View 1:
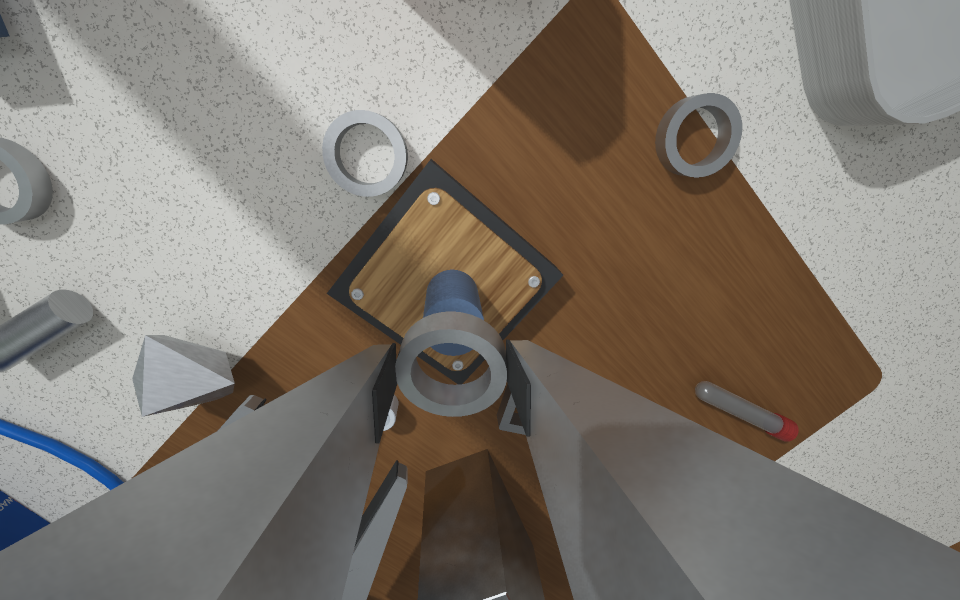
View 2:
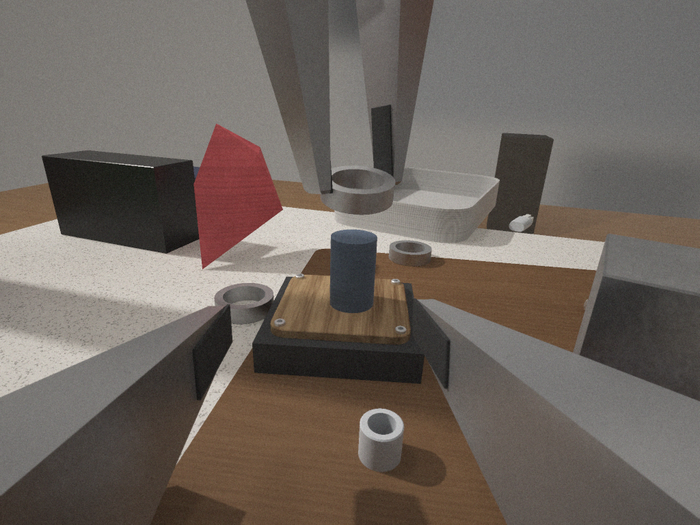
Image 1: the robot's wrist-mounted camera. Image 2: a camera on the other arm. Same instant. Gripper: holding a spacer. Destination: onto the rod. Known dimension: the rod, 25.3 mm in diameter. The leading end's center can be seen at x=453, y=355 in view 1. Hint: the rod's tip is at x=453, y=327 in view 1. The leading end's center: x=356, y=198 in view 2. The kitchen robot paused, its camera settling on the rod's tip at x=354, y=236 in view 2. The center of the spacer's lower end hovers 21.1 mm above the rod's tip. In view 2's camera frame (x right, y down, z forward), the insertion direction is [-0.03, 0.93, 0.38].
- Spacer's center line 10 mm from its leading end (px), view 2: x=358, y=180

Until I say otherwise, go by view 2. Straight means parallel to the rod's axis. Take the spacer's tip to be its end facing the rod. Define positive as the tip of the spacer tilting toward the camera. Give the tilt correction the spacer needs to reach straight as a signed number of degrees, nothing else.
11
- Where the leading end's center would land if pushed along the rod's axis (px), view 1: x=452, y=331
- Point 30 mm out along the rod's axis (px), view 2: x=356, y=180
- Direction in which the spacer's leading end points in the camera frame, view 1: [0.02, -0.50, 0.87]
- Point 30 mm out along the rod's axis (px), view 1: x=454, y=364

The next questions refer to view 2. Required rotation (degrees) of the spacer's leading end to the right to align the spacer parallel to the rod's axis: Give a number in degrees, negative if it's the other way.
2
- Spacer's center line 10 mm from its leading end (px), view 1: x=451, y=374

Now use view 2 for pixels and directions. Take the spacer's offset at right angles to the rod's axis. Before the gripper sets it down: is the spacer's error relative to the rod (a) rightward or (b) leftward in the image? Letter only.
a

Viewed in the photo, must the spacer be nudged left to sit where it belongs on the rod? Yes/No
Yes

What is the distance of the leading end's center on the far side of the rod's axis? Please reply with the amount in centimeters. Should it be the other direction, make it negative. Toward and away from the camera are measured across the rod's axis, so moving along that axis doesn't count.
-0.15

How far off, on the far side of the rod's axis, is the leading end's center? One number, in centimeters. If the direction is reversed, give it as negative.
-0.15
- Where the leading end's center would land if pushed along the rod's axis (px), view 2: x=355, y=237
